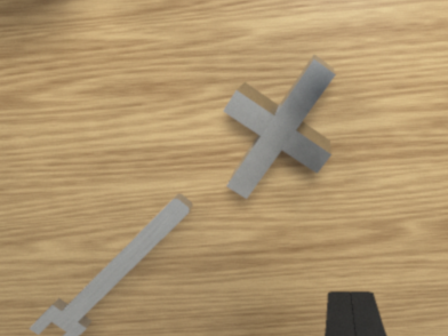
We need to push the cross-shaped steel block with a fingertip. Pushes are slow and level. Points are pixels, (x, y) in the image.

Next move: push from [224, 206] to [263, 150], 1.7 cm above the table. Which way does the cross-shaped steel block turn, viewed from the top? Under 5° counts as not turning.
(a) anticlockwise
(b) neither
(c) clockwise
b
